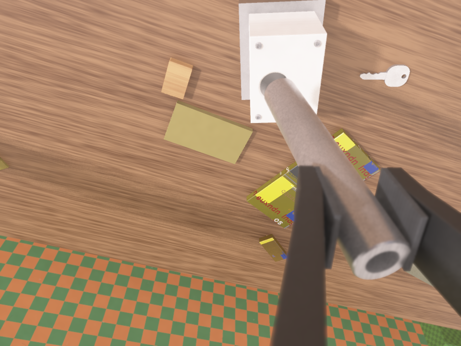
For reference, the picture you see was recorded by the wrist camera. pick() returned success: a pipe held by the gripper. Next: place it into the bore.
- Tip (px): x=280, y=94
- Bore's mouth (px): x=274, y=87
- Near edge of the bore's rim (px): x=272, y=73
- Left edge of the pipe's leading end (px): x=264, y=98
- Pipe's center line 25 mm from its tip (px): x=293, y=115
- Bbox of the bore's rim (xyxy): [260, 73, 289, 100]
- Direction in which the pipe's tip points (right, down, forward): [-0.16, -0.62, 0.77]
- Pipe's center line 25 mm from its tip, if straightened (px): x=284, y=116
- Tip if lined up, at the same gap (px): x=278, y=113
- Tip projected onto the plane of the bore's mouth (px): x=276, y=68
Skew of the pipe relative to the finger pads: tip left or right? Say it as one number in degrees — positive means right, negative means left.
-11
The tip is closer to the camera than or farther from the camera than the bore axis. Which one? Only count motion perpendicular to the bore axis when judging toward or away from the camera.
Closer
